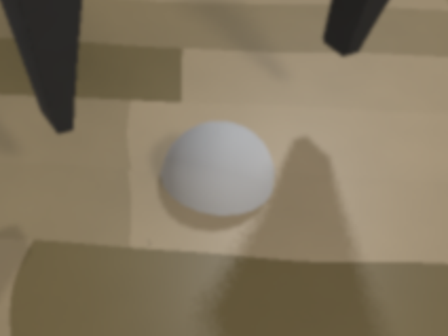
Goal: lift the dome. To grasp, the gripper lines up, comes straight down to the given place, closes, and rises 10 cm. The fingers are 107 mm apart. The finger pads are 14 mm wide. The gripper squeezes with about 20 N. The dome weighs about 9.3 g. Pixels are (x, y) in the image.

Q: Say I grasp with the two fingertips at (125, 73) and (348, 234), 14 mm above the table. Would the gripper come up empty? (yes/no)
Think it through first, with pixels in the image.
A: Way in: clear.
The fingers overlap it by 5 mm from their tips.
They meet a corner or a slope.
That's too steep for friction to hold.
Answer: yes
